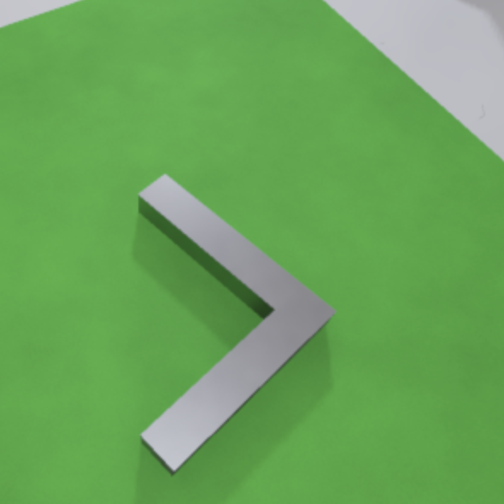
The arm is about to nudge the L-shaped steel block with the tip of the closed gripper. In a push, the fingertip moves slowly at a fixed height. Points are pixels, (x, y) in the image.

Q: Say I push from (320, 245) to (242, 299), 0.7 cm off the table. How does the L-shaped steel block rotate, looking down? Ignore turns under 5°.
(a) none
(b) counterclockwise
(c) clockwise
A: a
